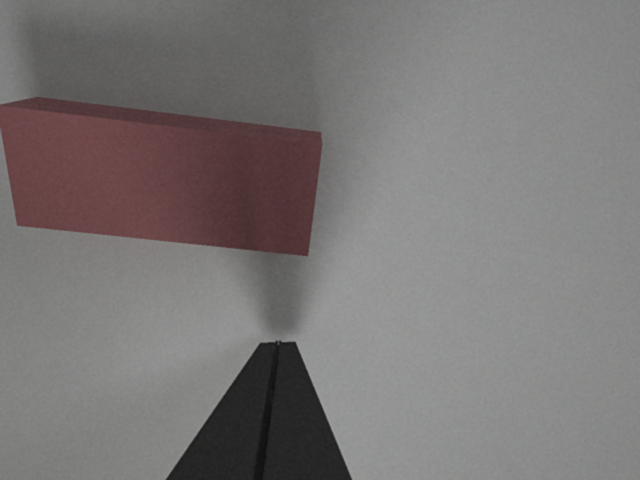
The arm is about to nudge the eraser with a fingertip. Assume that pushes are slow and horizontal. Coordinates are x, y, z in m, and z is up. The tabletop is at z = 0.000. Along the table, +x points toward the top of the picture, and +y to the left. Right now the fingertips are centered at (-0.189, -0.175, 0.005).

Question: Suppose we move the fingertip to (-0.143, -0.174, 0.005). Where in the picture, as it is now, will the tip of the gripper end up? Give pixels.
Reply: (266, 174)

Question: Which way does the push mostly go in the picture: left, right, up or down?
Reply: up

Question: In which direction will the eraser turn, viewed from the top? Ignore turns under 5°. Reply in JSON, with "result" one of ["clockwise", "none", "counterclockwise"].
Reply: {"result": "counterclockwise"}

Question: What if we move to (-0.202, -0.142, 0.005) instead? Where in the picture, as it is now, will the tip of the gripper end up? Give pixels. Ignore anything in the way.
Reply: (152, 398)
